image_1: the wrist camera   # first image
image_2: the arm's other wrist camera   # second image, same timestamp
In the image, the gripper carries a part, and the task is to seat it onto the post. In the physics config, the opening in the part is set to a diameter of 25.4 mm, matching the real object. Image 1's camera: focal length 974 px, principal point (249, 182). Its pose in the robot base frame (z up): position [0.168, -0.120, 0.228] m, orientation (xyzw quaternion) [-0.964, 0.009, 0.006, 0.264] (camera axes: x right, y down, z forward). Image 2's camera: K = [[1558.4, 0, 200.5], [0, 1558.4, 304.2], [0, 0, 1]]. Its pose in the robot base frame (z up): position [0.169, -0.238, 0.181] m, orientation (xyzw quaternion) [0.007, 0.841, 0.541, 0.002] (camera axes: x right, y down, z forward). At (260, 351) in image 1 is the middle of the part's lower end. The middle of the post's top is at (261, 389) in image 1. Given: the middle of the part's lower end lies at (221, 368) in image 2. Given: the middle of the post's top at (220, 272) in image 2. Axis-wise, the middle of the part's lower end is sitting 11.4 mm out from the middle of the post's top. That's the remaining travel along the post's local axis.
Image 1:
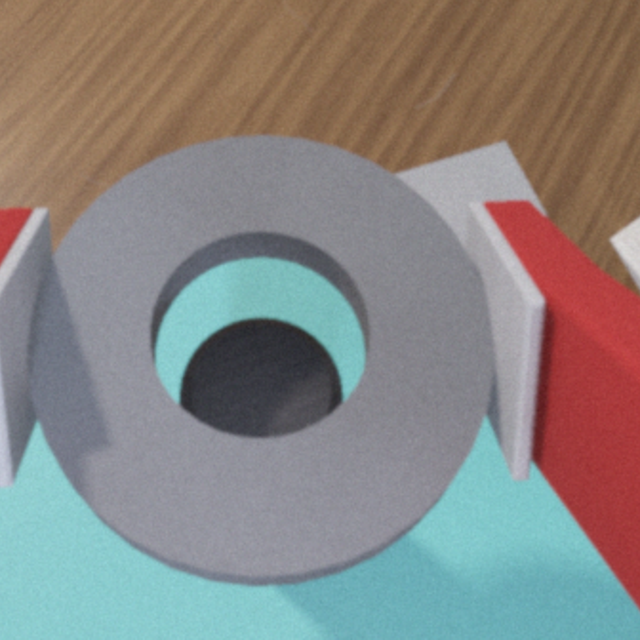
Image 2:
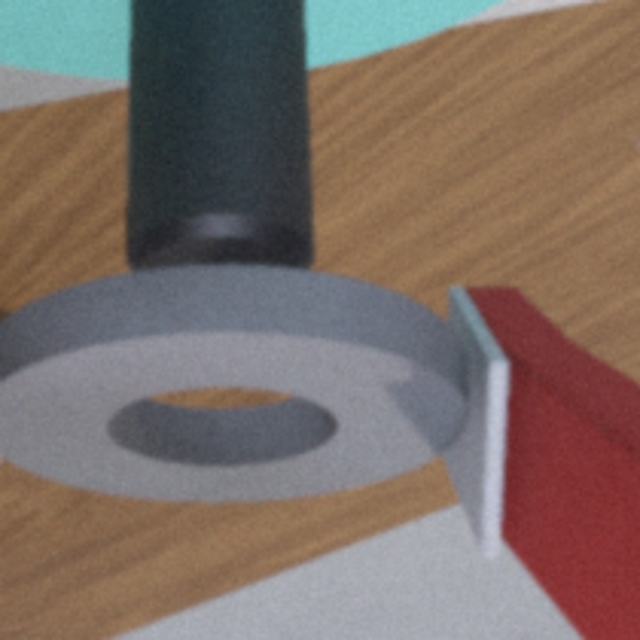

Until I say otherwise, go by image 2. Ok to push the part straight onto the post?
Yes. It's lined up and straight, so guide it straight on.
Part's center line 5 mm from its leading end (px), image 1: (259, 336)
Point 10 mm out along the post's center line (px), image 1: (260, 362)
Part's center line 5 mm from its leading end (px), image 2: (221, 410)
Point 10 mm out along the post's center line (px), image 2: (221, 353)
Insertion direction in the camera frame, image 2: [0.00, -0.91, 0.41]
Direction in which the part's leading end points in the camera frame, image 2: [0.00, -0.91, 0.41]
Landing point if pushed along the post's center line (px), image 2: (220, 275)
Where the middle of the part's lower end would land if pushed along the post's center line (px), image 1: (260, 382)
